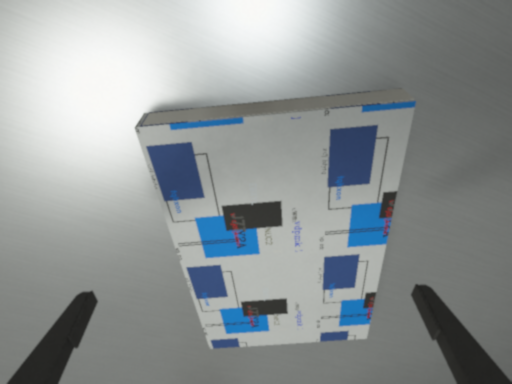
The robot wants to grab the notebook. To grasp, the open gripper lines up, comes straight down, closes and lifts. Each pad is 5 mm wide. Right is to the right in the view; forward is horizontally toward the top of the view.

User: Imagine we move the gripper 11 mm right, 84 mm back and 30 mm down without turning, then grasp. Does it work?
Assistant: No.

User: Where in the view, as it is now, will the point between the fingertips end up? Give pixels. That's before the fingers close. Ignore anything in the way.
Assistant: [274, 340]

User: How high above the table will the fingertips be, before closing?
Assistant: 7 mm
